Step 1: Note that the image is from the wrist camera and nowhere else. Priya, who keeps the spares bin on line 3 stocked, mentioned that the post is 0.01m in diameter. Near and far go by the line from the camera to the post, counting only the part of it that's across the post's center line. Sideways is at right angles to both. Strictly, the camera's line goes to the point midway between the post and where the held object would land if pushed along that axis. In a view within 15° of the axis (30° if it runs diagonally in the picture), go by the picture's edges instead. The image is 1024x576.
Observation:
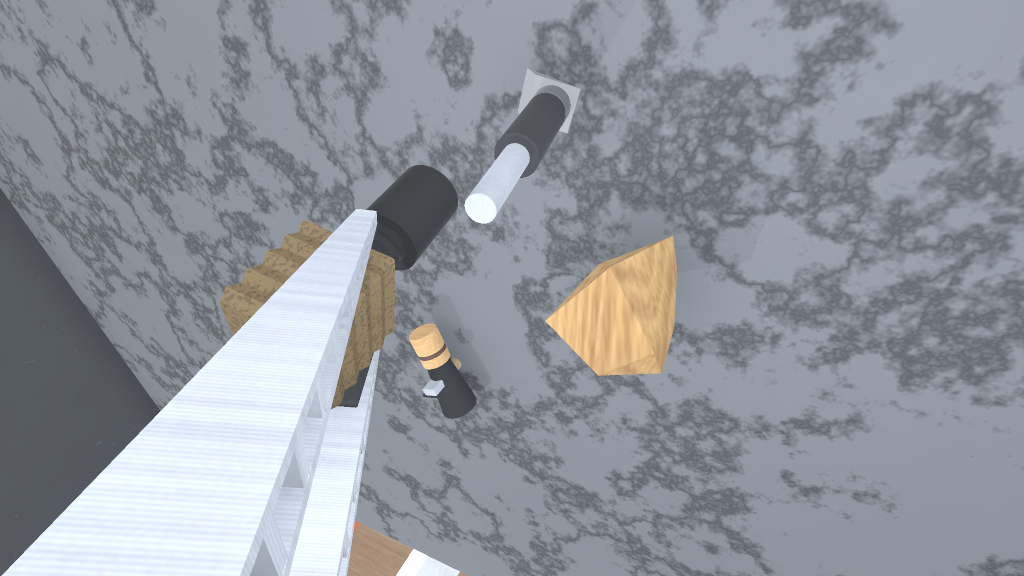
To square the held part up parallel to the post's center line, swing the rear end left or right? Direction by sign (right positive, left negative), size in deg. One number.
1
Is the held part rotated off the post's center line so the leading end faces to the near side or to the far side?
near side
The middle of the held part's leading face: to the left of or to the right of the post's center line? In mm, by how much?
14.1 mm left
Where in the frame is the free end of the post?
[480, 208]
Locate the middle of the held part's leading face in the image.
[430, 192]
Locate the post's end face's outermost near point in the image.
[489, 197]
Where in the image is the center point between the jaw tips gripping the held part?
[370, 278]
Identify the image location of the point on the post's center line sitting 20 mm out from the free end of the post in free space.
[455, 244]
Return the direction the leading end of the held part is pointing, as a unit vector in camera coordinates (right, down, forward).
[0.36, -0.66, 0.66]
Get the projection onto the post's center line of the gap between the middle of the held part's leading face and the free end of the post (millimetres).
3.2
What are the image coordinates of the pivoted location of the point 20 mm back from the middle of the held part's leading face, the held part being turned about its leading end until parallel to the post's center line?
[399, 227]
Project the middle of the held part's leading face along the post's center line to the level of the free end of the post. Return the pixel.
[434, 187]
